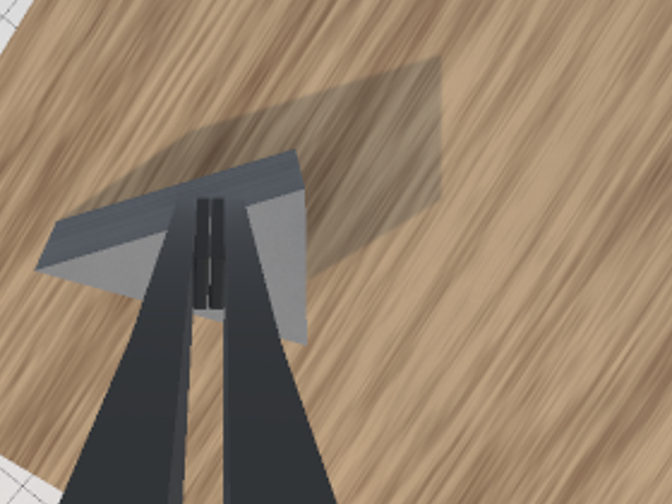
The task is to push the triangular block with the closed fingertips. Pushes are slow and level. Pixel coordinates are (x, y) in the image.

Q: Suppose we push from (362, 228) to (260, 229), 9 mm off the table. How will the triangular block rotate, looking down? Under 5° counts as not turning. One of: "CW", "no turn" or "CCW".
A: no turn
